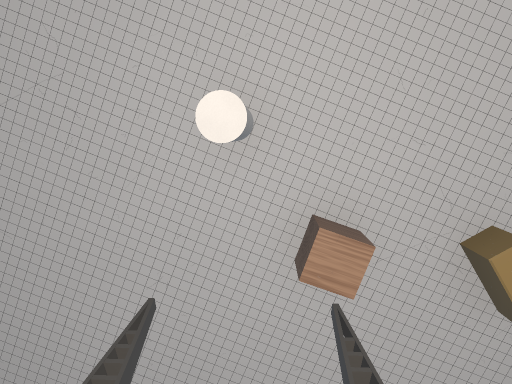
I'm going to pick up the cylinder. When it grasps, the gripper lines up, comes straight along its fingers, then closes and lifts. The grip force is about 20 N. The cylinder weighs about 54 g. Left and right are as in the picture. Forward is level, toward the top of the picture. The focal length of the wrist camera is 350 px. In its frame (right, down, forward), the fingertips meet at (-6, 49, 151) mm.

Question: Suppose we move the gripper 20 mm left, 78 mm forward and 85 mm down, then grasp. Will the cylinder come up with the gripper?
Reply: Yes.

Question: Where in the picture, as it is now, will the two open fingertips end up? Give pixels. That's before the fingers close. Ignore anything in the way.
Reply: (160, 125) and (279, 126)

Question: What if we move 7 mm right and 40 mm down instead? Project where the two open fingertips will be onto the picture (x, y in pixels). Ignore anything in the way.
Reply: (191, 268) and (331, 272)

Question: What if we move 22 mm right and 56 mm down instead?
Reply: (223, 259) and (353, 262)
